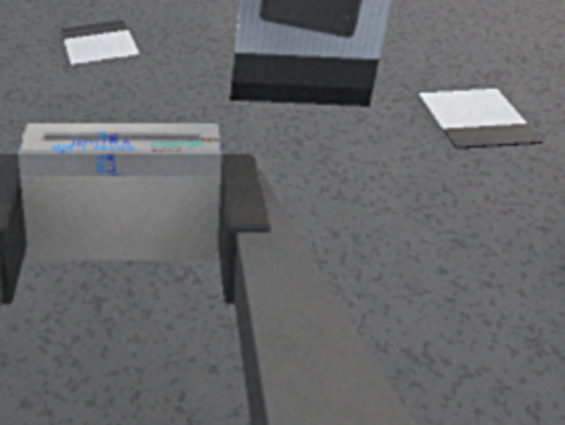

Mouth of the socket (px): [121, 136]
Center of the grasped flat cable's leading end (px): [299, 102]
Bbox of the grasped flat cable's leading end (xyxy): [230, 98, 368, 107]
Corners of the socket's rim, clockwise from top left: [43, 132], [199, 132], [199, 139], [41, 139]
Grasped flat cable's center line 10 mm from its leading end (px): [307, 54]
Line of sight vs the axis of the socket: 56 deg
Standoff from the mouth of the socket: 1 mm
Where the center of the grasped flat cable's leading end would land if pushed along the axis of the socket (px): [299, 106]
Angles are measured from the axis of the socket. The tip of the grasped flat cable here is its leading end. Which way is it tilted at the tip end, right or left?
left
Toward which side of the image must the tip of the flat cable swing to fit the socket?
Right
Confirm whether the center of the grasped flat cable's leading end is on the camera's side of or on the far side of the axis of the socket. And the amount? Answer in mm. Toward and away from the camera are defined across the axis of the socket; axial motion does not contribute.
12 mm to the far side
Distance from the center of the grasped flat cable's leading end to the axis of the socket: 34 mm
